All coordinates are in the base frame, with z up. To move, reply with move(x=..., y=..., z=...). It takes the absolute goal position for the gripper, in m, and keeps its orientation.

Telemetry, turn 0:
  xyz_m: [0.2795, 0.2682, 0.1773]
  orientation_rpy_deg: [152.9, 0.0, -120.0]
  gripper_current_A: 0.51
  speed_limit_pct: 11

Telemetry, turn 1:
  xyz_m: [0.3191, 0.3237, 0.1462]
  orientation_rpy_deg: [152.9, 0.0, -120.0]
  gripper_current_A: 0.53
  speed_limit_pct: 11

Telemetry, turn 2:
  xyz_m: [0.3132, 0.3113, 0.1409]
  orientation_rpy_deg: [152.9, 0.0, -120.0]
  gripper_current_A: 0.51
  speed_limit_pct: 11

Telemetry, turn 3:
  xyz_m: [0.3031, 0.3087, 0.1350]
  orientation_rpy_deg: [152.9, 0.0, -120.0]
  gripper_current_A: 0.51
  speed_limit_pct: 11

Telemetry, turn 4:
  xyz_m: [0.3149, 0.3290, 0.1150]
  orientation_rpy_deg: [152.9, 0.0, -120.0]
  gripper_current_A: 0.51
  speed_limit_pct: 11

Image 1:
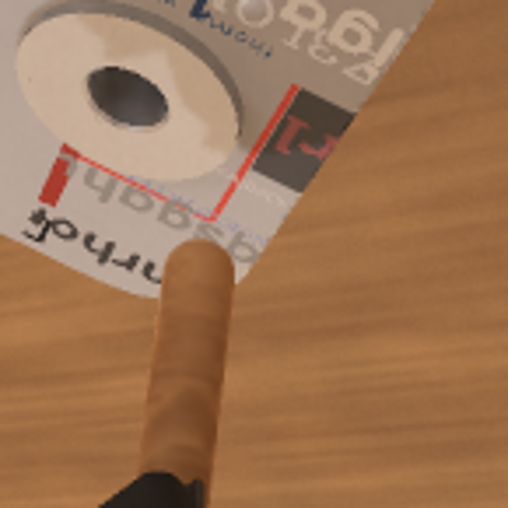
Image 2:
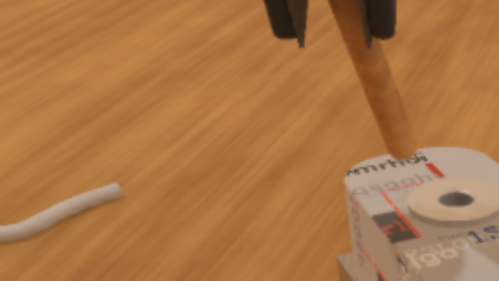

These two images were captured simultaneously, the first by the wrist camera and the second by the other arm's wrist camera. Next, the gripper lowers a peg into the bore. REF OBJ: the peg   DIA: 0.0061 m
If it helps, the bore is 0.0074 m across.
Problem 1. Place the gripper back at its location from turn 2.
move(x=0.3132, y=0.3113, z=0.1409)
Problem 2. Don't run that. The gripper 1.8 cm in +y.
move(x=0.3149, y=0.3470, z=0.1150)
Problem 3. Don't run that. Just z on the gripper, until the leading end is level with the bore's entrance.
move(x=0.3149, y=0.3290, z=0.1038)
